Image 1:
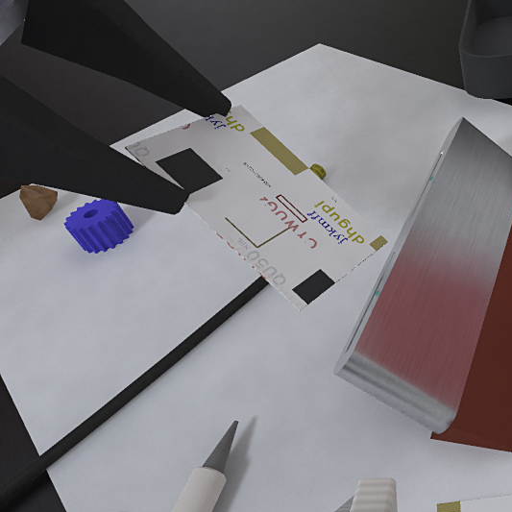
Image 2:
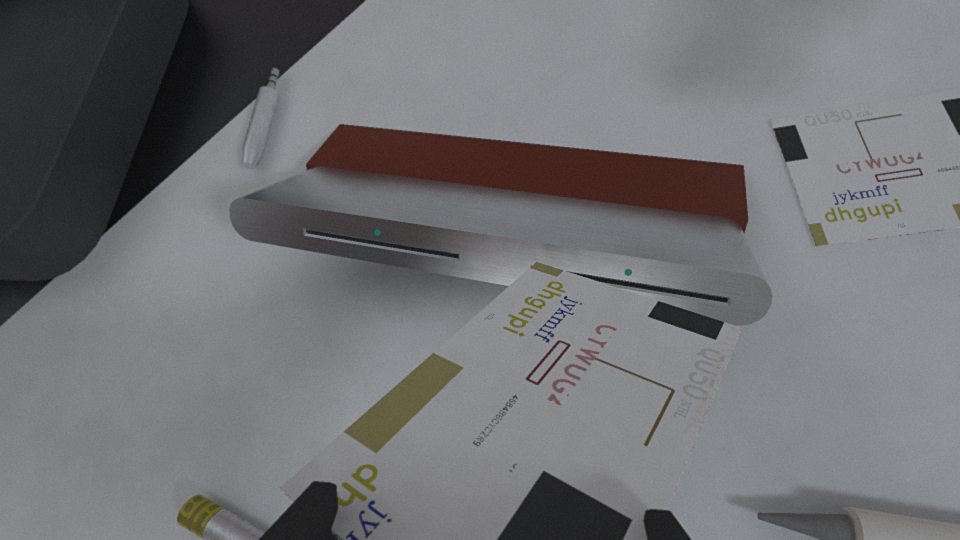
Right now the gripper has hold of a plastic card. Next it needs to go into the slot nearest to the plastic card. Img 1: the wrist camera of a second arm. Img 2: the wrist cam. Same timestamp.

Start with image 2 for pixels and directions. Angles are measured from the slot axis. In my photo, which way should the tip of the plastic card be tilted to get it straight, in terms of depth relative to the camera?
Away from the camera
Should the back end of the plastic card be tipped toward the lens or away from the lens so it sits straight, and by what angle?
Toward the lens, 6°
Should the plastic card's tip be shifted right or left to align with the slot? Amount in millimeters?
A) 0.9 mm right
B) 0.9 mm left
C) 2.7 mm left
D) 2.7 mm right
B
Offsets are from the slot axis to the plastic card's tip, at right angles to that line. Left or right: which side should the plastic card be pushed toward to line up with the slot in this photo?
left
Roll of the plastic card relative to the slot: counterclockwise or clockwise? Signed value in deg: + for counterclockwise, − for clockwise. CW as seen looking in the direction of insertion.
+1
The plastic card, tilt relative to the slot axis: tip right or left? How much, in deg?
right, 19°
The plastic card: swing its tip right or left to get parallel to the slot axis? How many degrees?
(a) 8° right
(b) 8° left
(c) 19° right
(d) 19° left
d
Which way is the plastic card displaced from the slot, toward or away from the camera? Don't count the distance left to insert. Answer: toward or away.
toward
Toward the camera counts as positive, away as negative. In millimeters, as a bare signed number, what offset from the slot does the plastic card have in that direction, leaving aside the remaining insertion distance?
4.8
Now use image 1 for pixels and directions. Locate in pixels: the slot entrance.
[372, 297]
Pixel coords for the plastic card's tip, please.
[347, 273]
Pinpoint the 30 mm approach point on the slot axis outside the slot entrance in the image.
[308, 256]
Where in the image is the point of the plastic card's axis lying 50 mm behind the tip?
[254, 186]
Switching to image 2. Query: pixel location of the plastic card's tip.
[628, 292]
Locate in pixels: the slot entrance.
[625, 284]
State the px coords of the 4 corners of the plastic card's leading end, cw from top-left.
[541, 262], [735, 325], [734, 328], [541, 265]
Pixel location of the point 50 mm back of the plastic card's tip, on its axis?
[529, 419]
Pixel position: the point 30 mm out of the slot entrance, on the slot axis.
[621, 340]
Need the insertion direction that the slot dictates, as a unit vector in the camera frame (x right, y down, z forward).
[0.29, -0.41, 0.86]
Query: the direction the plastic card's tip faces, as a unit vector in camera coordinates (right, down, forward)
[0.58, -0.45, 0.68]
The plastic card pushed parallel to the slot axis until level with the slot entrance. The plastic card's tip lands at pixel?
[630, 269]
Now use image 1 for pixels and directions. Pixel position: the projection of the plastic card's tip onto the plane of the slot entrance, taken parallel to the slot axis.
[377, 293]
